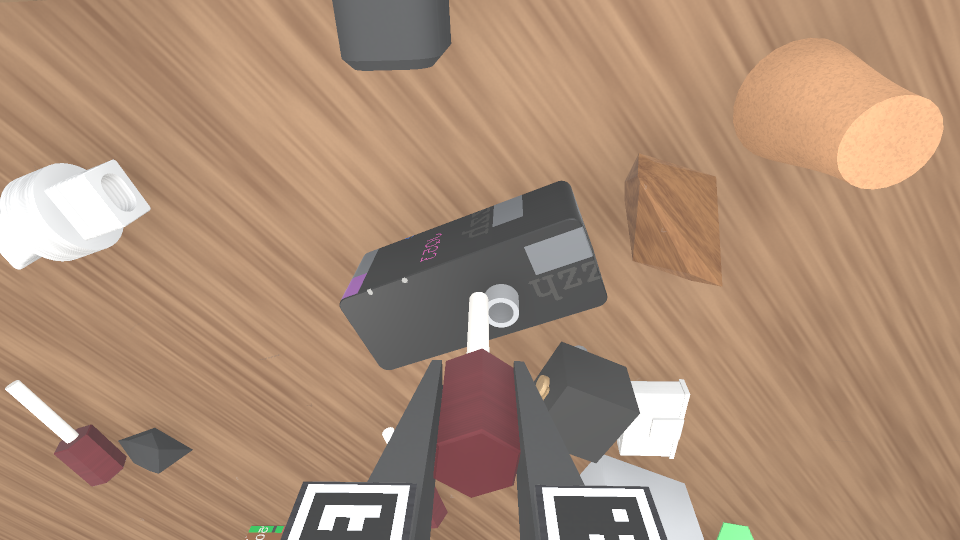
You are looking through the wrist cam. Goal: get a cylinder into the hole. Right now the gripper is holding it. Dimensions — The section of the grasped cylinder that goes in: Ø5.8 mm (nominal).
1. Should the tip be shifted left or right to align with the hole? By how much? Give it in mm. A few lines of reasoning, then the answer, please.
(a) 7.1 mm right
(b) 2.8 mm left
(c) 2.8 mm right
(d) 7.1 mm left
Tip at (478, 300), hole at (501, 313)
Gap along the axis ≈ 0.4 mm
Pushed straight in, it lands at (478, 299)
Its miss has a component of 22.9 px left
Scale that way ≈ 3.23 px/mm
Offset = 22.9 / 3.23 = 7.1 mm
Final answer: a
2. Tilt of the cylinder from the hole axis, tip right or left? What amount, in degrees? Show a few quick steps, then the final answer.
Tip at (478, 300)
50 mm back along its center line: (477, 415)
If it were straight, that would be at (466, 427)
The difference has a component of 9.7 px right
At about 4.58 px/mm, that's 9.7 / 4.58 = 2.1 mm
Its back end leans asin(2.1 / 50) = 2° that way, so its tip points left
Final answer: 2° left
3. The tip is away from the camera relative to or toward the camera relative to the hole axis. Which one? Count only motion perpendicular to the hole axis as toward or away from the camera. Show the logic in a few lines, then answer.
Tip at (478, 300), hole at (501, 313)
Gap along the axis ≈ 0.4 mm
Pushed straight in, it lands at (478, 299)
Its miss has a component of 12.2 px toward the camera
Scale that way ≈ 2.66 px/mm
Offset = 12.2 / 2.66 = 4.6 mm
Final answer: toward
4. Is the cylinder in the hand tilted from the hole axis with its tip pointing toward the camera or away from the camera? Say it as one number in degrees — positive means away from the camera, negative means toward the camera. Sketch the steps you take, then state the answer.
If it were straight, the cylinder would be seen about 34° from end-on
It's seen about 30° from end-on
Its back end leans 34 - 30 = 4° toward the camera, so its tip points away from the camera
Final answer: 4
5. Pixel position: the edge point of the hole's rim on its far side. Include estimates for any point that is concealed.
(500, 323)
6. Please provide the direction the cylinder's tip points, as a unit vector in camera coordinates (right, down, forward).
[0.01, -0.44, 0.90]
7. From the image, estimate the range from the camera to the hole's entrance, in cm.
15.6 cm
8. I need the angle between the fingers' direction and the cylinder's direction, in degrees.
0
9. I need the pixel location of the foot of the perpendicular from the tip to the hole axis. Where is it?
(501, 313)
